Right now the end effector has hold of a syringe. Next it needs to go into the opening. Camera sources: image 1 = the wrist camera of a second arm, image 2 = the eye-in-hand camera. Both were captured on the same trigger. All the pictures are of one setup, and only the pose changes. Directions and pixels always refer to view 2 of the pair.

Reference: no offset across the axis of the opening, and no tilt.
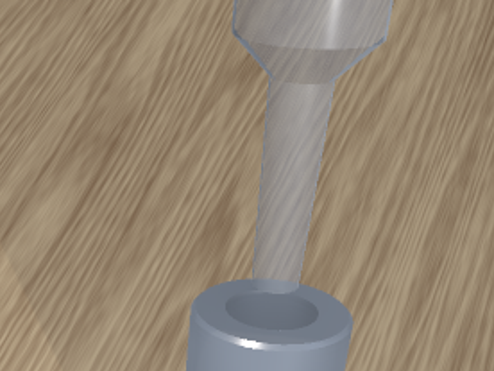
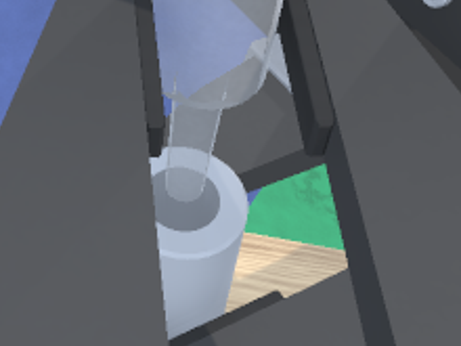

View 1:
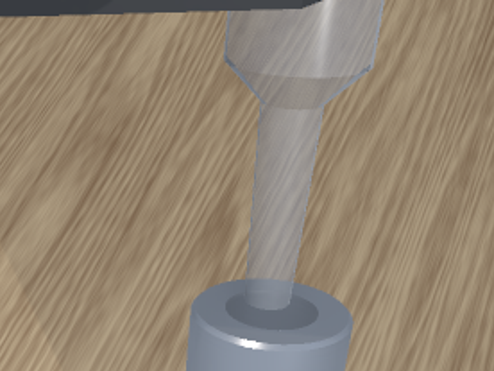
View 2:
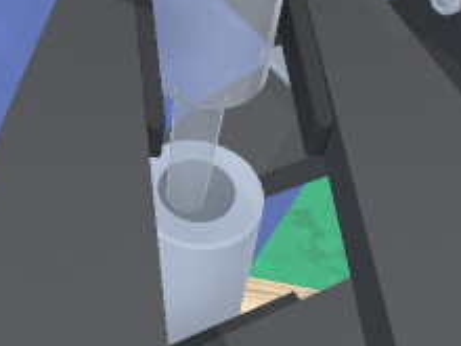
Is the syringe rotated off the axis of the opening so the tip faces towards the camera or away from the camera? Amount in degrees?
0°

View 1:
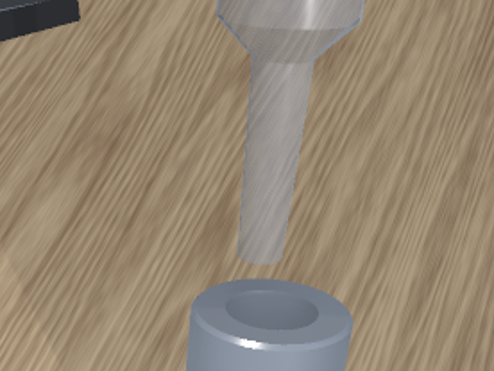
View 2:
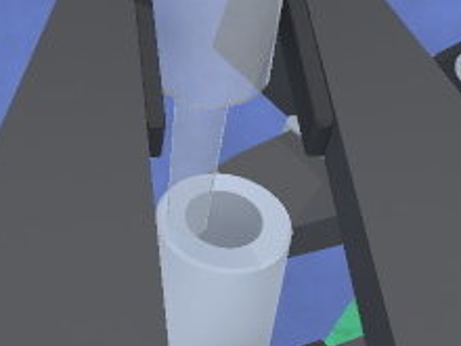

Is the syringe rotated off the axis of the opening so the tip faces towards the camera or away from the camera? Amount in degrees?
0°

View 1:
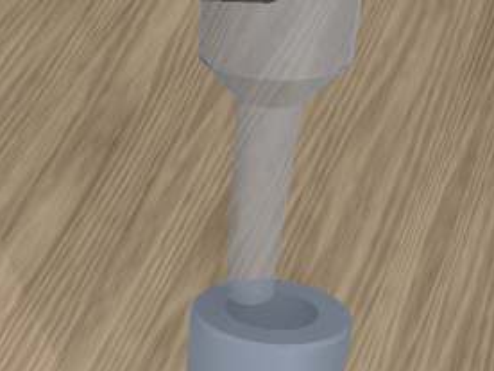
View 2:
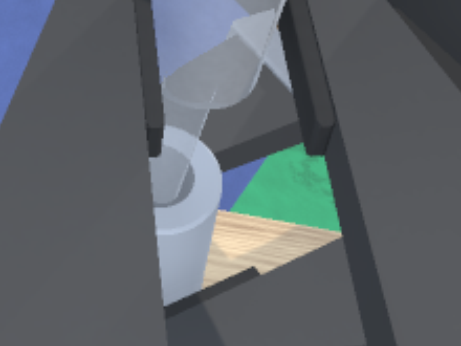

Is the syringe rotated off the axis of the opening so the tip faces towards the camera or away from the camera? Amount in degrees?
Towards, 2°
